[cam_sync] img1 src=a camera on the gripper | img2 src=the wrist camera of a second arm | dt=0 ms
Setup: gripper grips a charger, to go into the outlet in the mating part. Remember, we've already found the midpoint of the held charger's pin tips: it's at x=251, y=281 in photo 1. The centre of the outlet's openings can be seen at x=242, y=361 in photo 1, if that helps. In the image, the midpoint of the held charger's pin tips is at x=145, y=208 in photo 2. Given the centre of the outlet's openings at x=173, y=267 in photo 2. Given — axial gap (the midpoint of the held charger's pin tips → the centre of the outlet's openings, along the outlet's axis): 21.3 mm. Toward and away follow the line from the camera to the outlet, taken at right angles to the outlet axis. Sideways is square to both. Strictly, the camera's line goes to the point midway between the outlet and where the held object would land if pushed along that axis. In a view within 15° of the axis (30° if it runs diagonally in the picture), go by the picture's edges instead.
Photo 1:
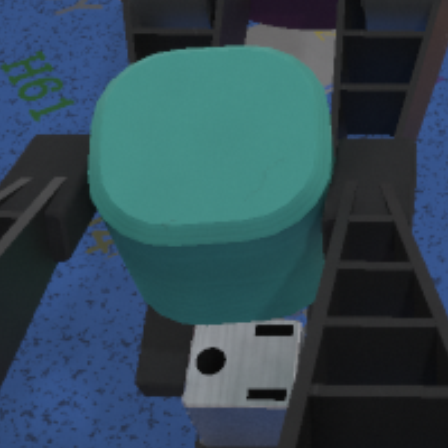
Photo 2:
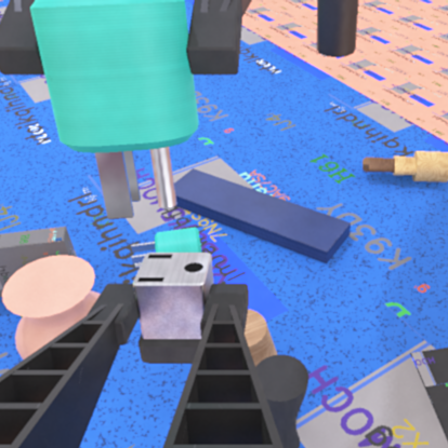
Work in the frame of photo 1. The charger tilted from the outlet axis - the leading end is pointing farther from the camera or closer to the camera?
Farther
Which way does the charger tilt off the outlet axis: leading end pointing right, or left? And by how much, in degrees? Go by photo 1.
0°
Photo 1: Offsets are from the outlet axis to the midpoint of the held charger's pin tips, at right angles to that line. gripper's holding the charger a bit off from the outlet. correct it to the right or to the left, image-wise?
to the left
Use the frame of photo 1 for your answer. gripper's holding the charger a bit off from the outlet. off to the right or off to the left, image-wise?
to the right
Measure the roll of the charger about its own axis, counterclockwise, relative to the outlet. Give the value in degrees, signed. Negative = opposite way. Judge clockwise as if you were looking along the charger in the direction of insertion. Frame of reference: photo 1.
7
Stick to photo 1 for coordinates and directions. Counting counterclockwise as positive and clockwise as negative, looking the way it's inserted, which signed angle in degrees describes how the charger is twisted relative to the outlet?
7°
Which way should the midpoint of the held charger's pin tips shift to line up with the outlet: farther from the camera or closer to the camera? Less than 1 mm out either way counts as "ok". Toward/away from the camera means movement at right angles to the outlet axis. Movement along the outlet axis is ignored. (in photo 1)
Closer
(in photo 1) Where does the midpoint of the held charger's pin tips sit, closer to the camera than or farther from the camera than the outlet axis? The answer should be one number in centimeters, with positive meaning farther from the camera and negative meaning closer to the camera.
0.30
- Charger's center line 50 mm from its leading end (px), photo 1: x=209, y=134
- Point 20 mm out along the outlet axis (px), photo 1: x=225, y=310
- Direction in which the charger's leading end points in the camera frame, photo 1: [-0.04, 0.51, 0.86]
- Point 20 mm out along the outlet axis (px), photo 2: x=165, y=204
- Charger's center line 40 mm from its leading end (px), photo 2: x=118, y=44
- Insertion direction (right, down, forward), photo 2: [0.00, 0.85, 0.53]
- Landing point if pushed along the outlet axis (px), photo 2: x=155, y=276
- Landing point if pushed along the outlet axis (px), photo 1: x=268, y=337
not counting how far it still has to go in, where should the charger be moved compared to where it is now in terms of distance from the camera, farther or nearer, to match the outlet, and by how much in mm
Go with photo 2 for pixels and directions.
farther, 3.6 mm
